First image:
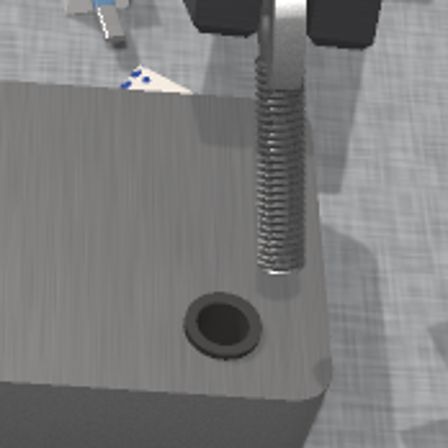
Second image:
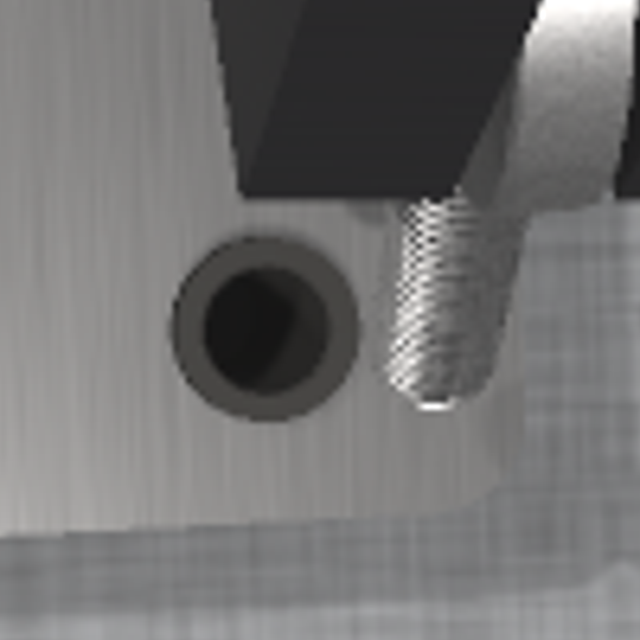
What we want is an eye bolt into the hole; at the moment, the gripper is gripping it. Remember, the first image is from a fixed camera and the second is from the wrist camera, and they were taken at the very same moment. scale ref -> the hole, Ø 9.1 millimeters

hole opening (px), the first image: (223, 323)
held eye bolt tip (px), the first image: (281, 267)
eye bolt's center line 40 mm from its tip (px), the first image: (279, 23)
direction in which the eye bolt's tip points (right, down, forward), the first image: [0.08, 0.90, 0.43]
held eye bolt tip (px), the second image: (431, 356)
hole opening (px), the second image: (267, 330)
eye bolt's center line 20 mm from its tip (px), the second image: (461, 192)
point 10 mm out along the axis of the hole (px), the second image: (302, 338)
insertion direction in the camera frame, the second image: [0.00, -0.02, 1.00]
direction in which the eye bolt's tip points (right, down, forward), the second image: [0.18, 0.51, 0.84]
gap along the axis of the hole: 18.0 mm
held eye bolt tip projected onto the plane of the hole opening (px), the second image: (354, 340)
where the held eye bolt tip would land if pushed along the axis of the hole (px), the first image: (259, 330)
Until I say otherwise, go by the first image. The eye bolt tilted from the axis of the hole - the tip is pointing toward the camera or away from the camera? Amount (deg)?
toward, 29 degrees
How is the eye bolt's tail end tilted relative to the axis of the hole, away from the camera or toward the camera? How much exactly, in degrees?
away, 29 degrees
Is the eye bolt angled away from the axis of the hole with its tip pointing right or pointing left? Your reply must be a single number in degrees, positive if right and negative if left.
17
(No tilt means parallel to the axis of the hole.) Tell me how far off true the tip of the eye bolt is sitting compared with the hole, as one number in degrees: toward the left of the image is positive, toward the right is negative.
-17°
